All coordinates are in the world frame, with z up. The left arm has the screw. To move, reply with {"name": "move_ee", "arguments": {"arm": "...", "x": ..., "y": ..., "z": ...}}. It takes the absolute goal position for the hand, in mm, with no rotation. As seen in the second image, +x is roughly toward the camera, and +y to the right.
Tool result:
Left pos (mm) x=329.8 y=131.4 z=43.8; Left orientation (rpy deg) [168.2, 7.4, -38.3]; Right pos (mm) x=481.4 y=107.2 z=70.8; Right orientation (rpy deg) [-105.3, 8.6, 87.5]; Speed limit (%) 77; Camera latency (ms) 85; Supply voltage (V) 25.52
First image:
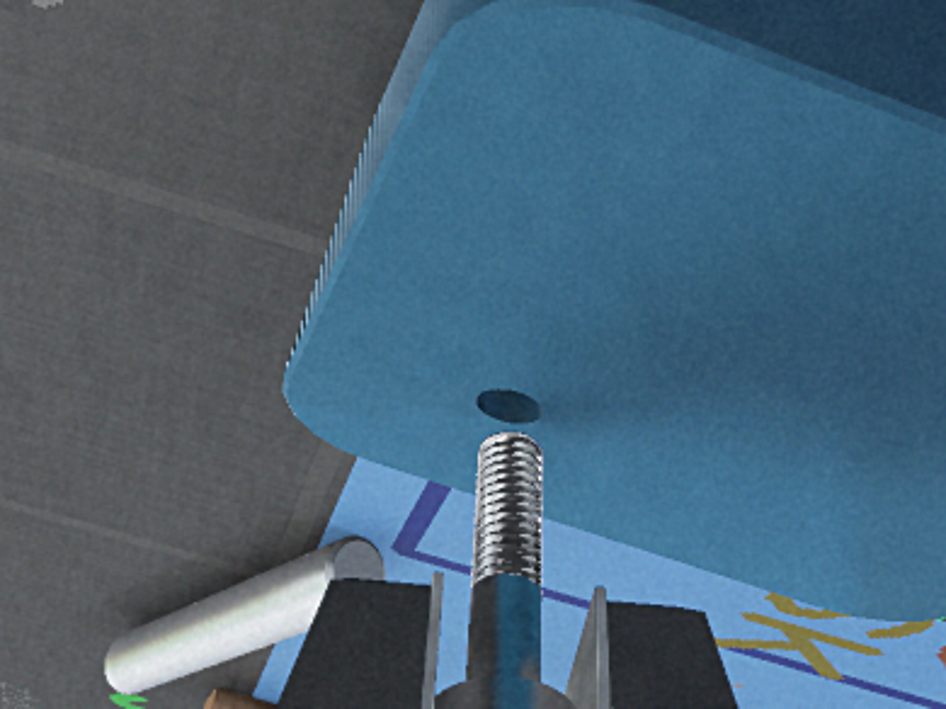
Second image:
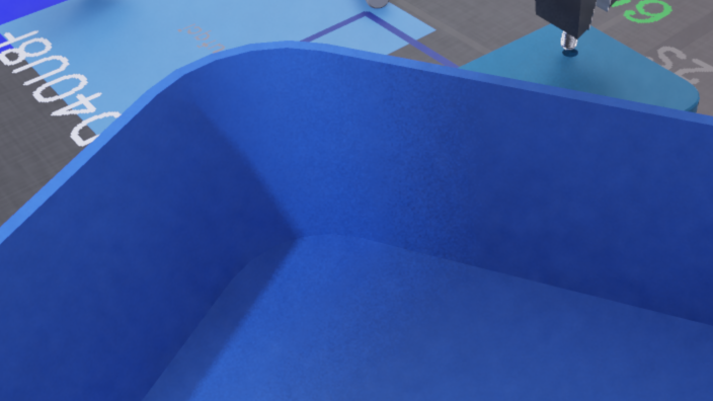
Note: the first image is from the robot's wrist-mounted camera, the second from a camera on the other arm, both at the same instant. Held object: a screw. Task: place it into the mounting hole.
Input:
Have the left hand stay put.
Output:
{"name": "move_ee", "arguments": {"arm": "left", "x": 329.8, "y": 131.4, "z": 43.8}}
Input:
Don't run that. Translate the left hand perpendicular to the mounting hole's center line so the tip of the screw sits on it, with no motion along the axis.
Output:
{"name": "move_ee", "arguments": {"arm": "left", "x": 329.6, "y": 132.1, "z": 43.8}}
